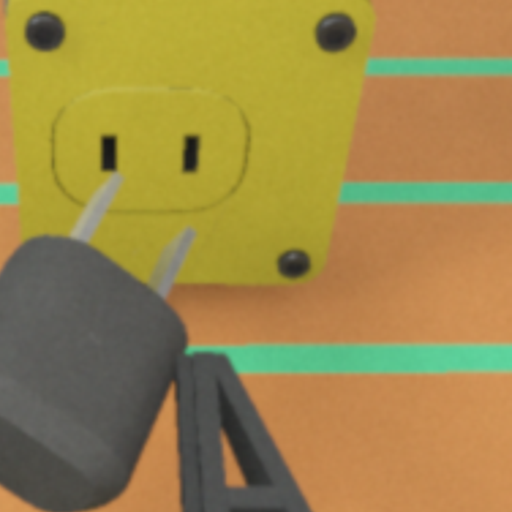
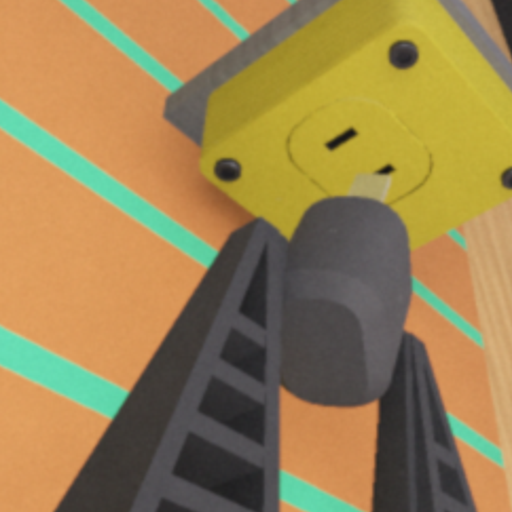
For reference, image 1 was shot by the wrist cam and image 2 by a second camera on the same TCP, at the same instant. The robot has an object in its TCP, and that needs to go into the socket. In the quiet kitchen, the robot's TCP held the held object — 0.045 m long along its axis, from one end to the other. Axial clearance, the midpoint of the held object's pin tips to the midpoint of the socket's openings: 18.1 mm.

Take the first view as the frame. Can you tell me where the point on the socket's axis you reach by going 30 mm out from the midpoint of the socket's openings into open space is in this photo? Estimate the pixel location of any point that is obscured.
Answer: (155, 292)
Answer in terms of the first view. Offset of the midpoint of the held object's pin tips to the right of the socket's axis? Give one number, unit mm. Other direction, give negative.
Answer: -1
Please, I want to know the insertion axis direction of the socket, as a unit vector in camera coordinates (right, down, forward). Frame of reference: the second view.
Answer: [-0.05, -0.74, 0.67]
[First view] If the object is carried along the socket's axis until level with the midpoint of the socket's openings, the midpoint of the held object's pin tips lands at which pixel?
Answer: (142, 132)
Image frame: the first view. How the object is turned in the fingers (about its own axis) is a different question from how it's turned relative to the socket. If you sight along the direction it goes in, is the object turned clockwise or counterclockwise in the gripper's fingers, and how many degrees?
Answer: Clockwise, 31 degrees
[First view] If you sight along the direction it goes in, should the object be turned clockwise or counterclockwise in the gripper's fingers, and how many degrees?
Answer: Counterclockwise, 31 degrees
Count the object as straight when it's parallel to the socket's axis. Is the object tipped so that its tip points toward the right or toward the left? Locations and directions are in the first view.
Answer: Its tip points toward the right.
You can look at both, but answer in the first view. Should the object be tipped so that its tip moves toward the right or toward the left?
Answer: Its tip should move toward the left.
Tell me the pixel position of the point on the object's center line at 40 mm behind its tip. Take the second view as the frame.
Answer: (329, 333)
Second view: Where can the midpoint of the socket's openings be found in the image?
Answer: (360, 157)
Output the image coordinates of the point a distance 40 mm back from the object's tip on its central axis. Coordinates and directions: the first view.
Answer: (32, 427)
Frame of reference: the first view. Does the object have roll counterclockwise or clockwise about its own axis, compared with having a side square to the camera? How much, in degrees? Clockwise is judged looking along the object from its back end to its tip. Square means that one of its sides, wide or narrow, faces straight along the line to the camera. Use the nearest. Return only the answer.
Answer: Clockwise, 13°
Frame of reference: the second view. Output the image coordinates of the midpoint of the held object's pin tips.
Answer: (376, 207)
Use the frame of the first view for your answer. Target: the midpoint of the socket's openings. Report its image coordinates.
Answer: (149, 153)
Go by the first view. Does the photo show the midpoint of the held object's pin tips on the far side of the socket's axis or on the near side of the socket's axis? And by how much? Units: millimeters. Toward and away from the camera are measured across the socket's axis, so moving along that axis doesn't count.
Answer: Near side, 4 mm
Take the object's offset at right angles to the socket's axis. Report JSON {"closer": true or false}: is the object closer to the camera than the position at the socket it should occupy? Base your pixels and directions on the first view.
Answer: {"closer": true}
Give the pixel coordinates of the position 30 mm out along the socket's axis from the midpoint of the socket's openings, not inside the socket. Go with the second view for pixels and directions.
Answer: (366, 266)
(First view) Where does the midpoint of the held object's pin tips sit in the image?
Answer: (145, 212)
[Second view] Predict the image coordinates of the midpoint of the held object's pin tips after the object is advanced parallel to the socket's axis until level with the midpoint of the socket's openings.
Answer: (372, 144)
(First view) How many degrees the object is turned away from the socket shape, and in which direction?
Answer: 31° clockwise
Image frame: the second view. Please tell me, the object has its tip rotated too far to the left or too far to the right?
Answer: Too far to the right.
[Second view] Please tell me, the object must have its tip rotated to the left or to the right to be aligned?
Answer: To the left.
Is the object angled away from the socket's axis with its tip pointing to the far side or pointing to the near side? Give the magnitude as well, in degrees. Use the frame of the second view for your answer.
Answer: Far side, 17°
